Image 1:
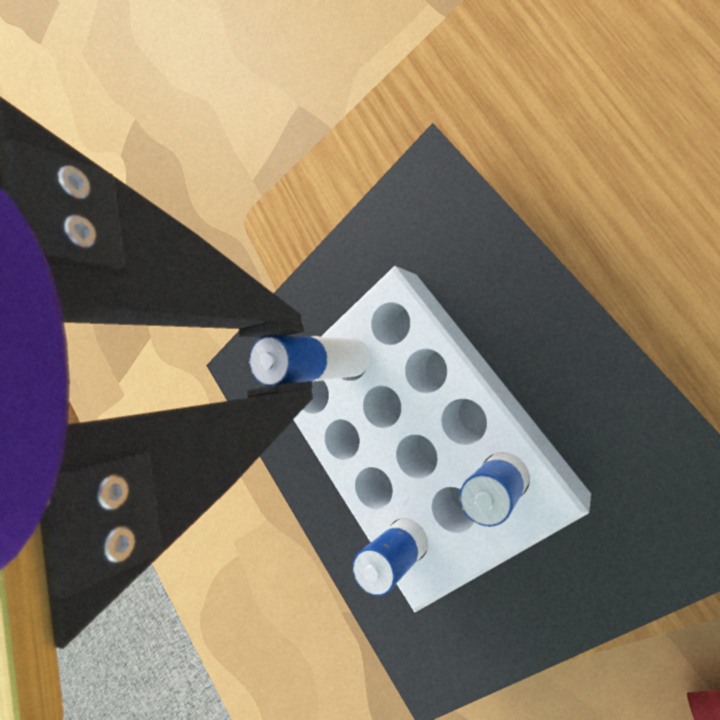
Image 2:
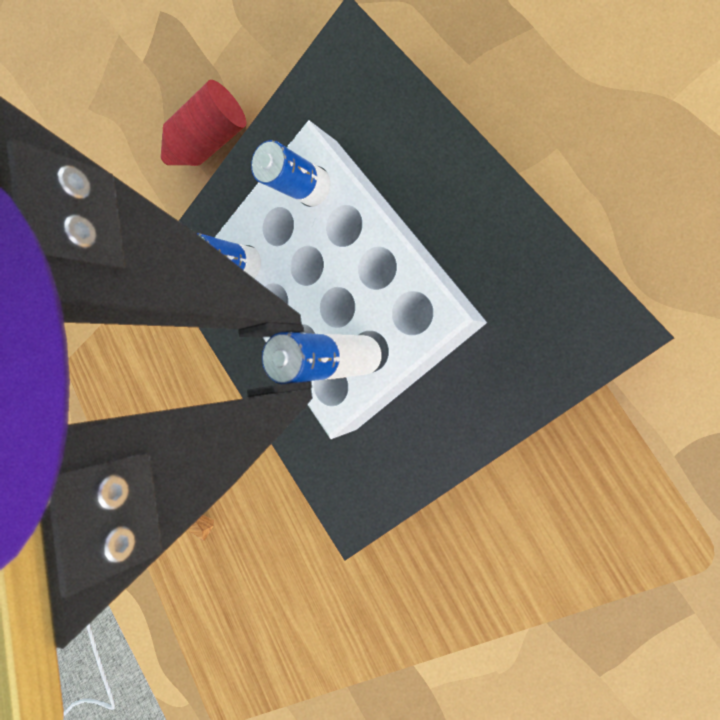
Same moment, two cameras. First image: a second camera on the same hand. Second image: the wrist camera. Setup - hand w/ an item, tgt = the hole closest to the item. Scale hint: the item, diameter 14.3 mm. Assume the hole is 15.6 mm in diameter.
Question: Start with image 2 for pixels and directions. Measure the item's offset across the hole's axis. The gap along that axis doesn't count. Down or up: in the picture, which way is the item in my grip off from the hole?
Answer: down
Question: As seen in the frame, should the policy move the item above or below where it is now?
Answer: Above
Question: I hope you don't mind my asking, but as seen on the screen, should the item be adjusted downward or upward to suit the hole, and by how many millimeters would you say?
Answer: Upward, 1 mm
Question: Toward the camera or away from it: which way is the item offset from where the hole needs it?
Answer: Away
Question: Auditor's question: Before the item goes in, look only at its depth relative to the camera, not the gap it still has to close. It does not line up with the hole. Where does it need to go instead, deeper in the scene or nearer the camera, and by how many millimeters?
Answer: Nearer the camera, 2 mm
